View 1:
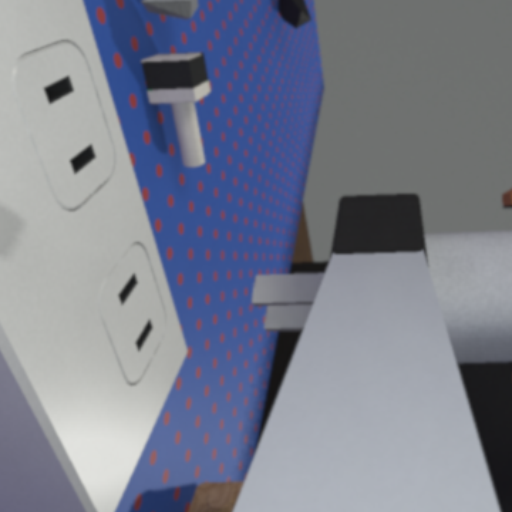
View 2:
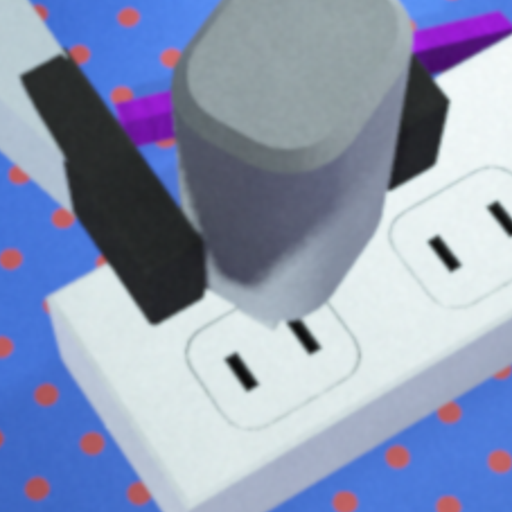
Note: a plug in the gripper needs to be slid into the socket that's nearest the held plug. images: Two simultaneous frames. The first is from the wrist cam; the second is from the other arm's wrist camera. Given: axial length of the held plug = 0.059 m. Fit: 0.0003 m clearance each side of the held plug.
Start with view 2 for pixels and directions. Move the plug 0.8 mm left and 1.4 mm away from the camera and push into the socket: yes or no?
No. Twist the plug 25° clockwise, as seen from its back end. Then make that move, and push it straight in.

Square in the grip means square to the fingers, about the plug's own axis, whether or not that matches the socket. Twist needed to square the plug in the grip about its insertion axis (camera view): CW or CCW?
CW

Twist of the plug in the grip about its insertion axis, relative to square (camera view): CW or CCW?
CCW

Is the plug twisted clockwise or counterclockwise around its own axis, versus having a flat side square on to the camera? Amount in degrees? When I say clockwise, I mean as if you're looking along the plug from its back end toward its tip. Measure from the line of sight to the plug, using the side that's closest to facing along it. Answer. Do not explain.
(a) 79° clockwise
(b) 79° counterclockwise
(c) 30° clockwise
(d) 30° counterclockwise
c
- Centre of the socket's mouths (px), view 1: (136, 312)
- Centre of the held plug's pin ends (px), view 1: (259, 304)
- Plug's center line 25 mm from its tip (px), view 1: (376, 300)
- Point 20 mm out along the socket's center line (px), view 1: (229, 309)
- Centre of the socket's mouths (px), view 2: (272, 353)
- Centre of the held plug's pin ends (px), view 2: (281, 287)
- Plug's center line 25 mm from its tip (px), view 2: (285, 203)
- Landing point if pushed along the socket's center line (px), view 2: (277, 361)
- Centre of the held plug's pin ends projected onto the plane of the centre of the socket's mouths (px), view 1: (140, 308)

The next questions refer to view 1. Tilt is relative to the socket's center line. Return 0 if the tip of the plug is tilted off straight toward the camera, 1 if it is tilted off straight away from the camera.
0

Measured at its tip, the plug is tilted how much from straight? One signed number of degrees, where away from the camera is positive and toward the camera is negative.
-2°
